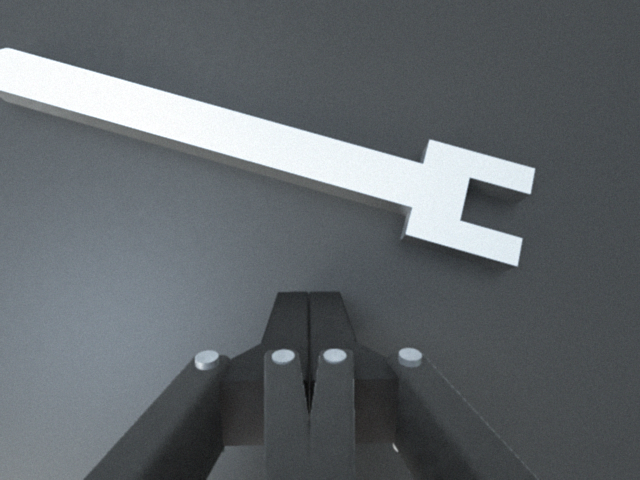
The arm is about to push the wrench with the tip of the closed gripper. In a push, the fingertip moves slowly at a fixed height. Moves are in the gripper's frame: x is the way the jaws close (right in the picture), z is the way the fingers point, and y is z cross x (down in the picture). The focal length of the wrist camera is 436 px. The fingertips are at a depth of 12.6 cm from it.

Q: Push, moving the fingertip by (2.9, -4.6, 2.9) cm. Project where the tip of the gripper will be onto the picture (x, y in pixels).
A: (396, 144)

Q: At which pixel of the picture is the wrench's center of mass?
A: (275, 151)

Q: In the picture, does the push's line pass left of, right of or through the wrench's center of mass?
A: Right of it

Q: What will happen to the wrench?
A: It slides, and turns counterclockwise by about 15° (seen from above).

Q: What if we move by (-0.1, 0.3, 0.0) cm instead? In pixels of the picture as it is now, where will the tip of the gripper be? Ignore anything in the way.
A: (306, 326)

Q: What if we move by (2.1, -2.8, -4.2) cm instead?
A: (428, 281)
